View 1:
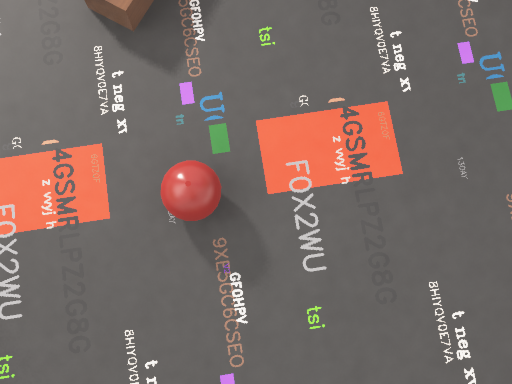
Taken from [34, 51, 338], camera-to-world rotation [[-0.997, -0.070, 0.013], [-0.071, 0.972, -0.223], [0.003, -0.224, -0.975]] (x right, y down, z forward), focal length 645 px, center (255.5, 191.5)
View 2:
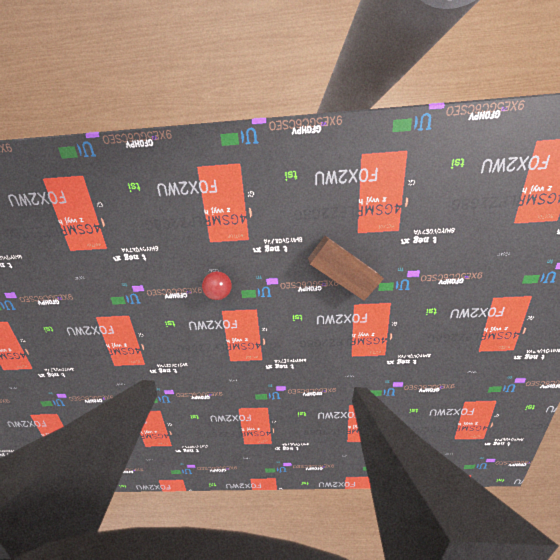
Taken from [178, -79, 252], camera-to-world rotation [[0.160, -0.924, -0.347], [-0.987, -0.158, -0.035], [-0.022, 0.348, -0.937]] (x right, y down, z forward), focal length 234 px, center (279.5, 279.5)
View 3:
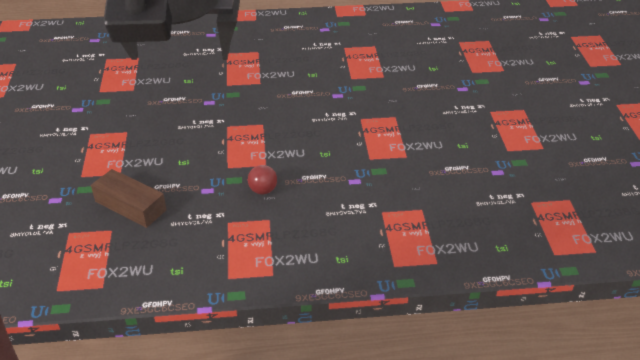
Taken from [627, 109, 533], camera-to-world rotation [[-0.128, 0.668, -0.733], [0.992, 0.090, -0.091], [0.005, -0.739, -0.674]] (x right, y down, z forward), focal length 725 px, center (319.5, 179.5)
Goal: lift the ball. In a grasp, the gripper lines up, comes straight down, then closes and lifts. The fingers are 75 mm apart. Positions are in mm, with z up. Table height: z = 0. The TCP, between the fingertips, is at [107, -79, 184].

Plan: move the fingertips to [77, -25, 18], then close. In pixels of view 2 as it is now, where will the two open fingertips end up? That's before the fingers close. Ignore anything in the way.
[185, 281] and [255, 283]

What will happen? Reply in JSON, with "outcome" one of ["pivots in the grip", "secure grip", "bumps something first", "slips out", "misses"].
{"outcome": "secure grip"}

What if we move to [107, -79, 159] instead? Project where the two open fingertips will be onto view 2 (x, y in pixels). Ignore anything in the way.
[181, 346] and [337, 351]

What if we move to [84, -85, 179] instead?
[175, 420] and [348, 426]

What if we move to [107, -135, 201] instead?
[301, 453] and [539, 462]

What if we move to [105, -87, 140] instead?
[210, 331] and [344, 335]

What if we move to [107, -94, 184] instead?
[195, 393] and [391, 399]

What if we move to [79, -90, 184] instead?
[183, 440] and [360, 447]

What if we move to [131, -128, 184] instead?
[293, 354] and [508, 361]
